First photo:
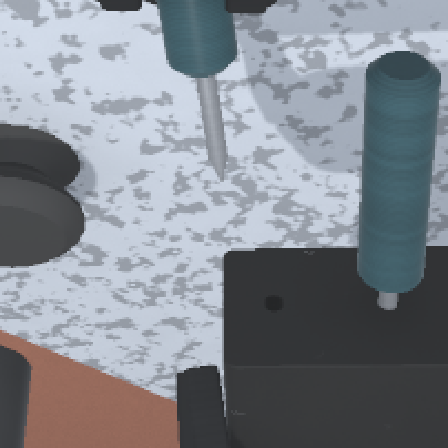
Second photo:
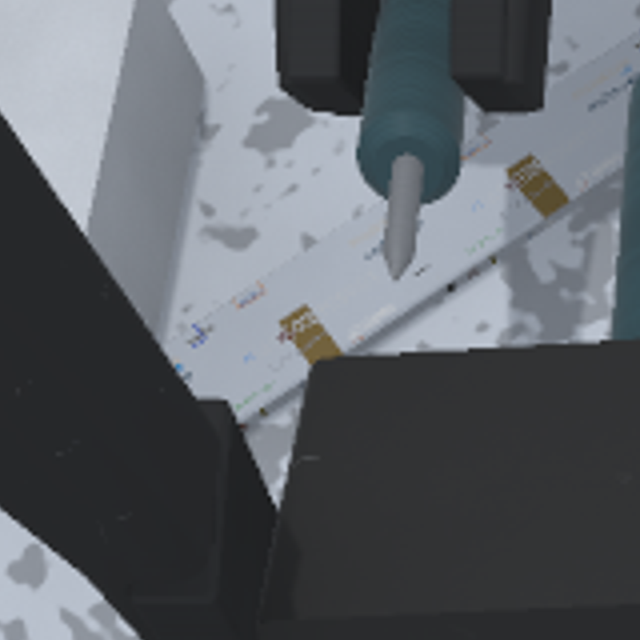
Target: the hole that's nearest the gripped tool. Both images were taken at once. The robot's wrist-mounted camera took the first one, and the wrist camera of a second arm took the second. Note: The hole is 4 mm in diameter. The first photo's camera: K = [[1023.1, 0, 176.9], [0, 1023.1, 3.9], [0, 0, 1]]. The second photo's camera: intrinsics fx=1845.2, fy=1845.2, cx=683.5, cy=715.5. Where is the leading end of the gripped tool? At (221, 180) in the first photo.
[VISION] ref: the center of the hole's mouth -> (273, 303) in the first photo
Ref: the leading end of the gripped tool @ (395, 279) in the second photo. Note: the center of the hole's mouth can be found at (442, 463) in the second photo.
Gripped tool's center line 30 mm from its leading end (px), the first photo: (198, 31)
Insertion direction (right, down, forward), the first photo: [0.06, 0.85, 0.53]
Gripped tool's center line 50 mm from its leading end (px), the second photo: (420, 60)
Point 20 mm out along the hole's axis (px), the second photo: (463, 321)
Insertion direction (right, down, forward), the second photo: [-0.03, 0.81, -0.59]
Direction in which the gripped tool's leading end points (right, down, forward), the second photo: [0.05, 0.72, -0.69]
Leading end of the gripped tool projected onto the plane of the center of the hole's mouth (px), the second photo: (358, 482)
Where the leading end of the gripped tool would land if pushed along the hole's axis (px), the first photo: (227, 295)
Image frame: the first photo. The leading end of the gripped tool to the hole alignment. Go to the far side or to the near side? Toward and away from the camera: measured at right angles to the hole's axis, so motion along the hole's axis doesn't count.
Near side
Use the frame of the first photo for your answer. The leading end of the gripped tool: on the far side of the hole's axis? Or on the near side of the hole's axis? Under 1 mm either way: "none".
Far side
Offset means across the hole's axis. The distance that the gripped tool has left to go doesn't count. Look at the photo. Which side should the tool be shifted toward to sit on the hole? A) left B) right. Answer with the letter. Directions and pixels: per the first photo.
B
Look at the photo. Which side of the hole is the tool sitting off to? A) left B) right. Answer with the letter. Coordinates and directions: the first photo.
A
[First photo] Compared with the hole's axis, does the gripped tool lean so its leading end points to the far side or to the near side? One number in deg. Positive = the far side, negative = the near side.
-8
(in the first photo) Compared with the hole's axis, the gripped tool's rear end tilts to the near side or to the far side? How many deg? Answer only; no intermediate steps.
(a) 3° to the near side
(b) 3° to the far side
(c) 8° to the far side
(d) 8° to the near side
c
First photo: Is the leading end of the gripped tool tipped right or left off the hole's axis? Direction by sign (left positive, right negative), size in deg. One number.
-5
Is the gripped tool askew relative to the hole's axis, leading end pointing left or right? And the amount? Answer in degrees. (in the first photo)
Right, 5°
